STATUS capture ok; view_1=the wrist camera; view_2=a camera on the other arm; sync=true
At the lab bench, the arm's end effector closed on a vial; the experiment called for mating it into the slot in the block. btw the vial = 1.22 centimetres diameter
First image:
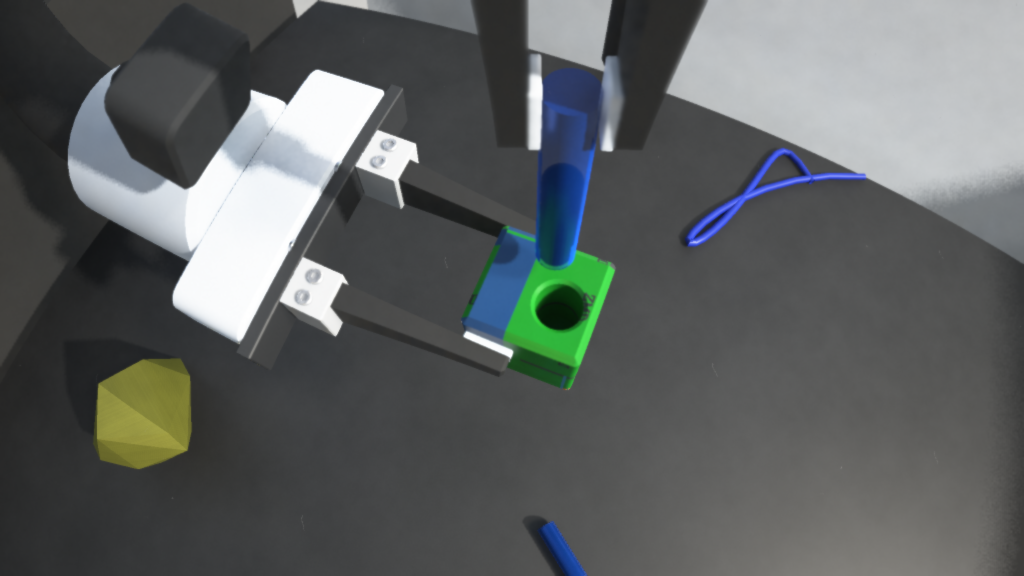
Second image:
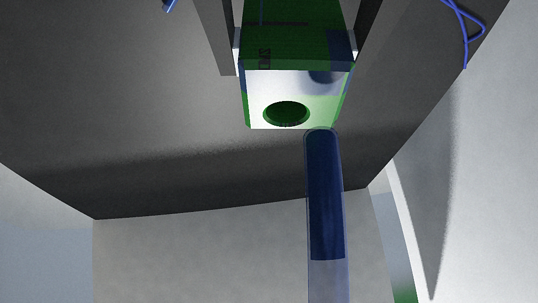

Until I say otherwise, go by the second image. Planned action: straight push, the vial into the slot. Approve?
No. Move the vial 11.9 mm left and 4.8 mm farther from the camera. Then slide it straight in.
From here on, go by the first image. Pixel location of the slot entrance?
(559, 305)
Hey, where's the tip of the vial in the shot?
(555, 253)
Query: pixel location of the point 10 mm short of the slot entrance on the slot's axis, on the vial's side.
(561, 294)
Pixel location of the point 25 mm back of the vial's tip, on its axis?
(559, 214)
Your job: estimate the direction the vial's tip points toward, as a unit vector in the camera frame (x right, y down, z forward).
[0.02, 0.35, 0.93]
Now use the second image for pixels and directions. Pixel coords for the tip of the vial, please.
(320, 134)
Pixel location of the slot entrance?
(286, 114)
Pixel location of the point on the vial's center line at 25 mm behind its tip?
(325, 204)
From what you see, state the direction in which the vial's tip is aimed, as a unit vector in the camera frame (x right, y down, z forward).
[0.01, -0.90, 0.44]
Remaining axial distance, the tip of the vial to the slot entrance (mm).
12.0 mm
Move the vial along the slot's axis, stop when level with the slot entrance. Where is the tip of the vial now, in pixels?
(317, 105)
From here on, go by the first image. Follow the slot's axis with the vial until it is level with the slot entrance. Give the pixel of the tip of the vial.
(553, 268)
